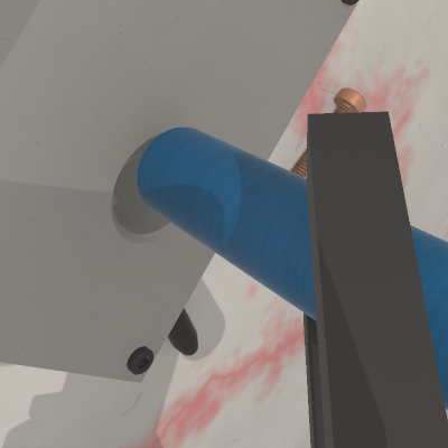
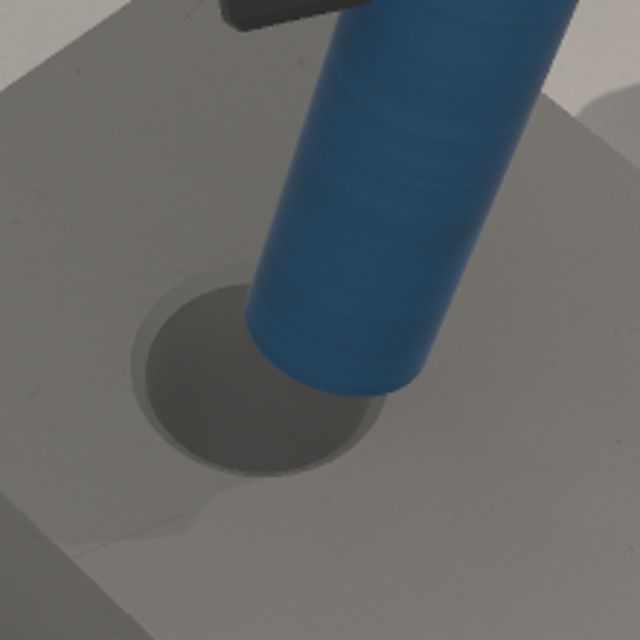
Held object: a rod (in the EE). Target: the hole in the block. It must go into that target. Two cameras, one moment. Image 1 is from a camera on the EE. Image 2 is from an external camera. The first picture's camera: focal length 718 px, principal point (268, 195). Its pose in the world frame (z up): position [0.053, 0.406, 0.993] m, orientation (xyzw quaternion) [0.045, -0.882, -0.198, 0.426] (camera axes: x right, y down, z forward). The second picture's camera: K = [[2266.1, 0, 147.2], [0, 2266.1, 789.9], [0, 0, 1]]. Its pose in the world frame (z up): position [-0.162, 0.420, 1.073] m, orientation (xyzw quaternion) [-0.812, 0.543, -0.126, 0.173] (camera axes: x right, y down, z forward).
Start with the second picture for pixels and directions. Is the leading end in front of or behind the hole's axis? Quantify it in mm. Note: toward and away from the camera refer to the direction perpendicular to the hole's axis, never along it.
Behind, 1.0 mm
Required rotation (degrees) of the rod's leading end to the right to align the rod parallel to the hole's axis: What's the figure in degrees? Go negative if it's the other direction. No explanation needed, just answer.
9
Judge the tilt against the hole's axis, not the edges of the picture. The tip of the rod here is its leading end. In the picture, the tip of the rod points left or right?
left
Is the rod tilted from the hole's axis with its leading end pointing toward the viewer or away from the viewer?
Toward
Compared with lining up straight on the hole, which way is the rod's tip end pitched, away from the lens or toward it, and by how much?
Toward the lens, 12°
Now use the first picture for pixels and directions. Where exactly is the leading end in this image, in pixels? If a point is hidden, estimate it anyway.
(179, 172)
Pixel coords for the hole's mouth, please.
(161, 188)
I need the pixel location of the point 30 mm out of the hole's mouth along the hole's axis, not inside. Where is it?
(273, 254)
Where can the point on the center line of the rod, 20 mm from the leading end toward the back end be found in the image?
(238, 205)
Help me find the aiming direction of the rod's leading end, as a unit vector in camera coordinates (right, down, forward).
[-0.59, -0.30, 0.75]
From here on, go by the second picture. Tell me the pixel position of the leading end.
(337, 327)
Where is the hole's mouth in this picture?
(259, 367)
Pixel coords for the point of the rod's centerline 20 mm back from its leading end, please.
(401, 153)
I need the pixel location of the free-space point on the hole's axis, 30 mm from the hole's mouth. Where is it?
(282, 150)
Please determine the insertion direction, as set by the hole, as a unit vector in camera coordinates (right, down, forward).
[-0.02, 0.42, 0.91]
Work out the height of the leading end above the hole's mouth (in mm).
6.2 mm
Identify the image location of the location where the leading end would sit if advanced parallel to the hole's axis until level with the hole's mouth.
(330, 367)
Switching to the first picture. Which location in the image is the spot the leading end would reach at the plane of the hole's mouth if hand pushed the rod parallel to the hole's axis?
(157, 160)
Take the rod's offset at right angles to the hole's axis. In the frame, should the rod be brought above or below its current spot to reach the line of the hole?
Below
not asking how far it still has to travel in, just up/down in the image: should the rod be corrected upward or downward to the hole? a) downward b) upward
a
